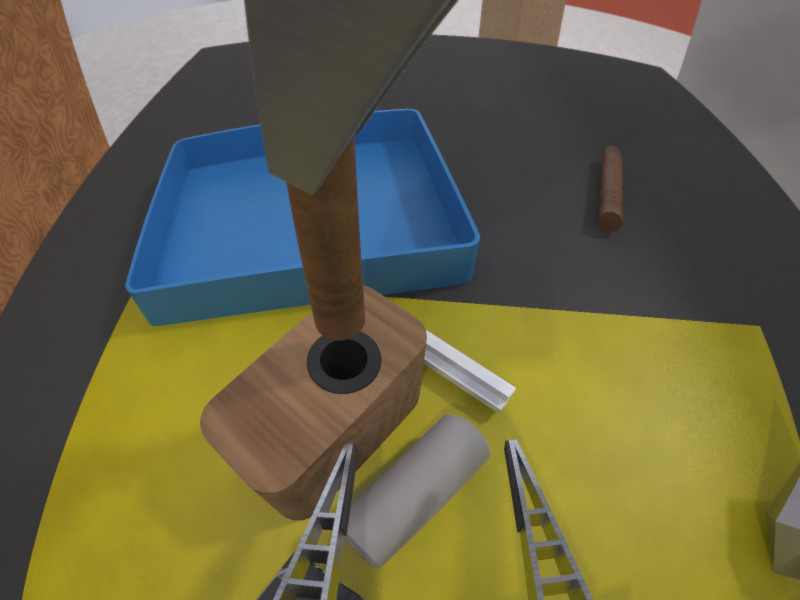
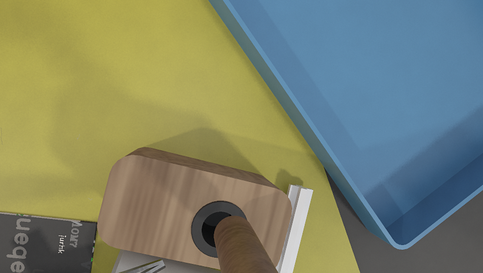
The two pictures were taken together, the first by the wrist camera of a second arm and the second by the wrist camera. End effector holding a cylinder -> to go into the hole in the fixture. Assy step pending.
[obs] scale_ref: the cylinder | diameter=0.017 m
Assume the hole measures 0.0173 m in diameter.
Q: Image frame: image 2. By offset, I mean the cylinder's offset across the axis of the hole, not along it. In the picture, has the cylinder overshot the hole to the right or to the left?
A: It has overshot to the right.
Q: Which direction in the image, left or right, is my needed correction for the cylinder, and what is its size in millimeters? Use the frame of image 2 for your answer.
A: Left, 5.0 mm
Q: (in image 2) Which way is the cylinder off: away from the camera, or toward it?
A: toward
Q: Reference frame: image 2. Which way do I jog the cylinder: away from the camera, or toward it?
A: away
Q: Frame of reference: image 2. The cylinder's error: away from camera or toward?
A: Toward the camera.
